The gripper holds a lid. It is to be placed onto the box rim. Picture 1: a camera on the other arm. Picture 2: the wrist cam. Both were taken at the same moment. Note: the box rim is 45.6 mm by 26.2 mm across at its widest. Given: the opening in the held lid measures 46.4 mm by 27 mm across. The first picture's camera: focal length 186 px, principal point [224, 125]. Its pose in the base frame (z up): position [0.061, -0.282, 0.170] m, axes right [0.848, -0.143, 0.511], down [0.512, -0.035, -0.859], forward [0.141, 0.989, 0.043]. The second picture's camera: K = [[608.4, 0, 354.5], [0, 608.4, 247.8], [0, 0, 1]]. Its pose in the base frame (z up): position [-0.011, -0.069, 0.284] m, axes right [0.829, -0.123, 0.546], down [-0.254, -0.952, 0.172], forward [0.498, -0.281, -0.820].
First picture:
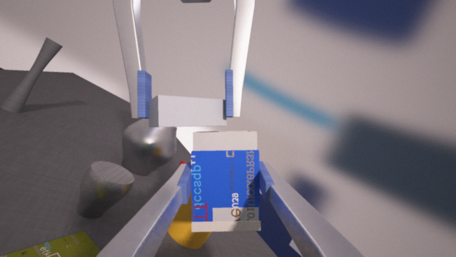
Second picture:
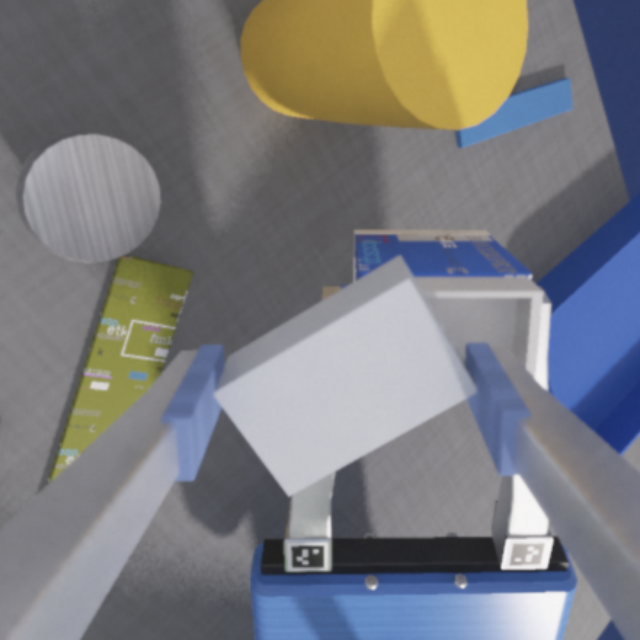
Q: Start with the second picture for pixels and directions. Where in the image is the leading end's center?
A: [345, 355]
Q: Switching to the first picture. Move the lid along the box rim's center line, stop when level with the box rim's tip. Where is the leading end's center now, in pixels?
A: [187, 132]
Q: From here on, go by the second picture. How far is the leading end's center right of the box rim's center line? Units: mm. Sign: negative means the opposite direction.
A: -27.8
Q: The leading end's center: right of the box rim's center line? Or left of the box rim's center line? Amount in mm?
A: left, 27.8 mm
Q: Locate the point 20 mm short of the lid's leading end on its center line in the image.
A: [346, 392]
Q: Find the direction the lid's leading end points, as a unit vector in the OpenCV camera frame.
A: [-0.02, -0.25, 0.97]
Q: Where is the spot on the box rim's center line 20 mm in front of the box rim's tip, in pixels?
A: [468, 372]
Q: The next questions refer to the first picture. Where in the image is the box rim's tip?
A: [224, 131]
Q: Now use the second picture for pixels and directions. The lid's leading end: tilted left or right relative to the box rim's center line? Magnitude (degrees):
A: right, 0.3°
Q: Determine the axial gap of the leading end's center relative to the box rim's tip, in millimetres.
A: 4.2 mm
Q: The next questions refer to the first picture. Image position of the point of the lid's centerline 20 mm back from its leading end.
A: [187, 100]
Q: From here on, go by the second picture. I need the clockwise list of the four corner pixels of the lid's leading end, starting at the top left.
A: [228, 355], [400, 254], [461, 354], [295, 448]
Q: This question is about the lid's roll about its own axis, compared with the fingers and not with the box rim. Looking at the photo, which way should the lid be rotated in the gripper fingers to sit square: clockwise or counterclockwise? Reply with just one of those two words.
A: clockwise
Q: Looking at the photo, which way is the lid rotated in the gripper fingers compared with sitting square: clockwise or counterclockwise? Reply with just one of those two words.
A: counterclockwise
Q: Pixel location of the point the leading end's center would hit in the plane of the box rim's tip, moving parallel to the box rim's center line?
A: [345, 348]
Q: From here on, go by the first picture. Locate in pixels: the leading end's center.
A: [187, 126]
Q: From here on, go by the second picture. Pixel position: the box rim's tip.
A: [452, 339]
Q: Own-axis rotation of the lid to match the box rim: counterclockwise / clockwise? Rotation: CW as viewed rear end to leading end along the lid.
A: clockwise
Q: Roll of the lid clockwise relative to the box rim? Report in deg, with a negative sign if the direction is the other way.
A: -32.0
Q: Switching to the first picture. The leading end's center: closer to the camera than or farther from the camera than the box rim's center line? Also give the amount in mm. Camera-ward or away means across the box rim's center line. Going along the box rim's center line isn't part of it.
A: closer, 0.1 mm
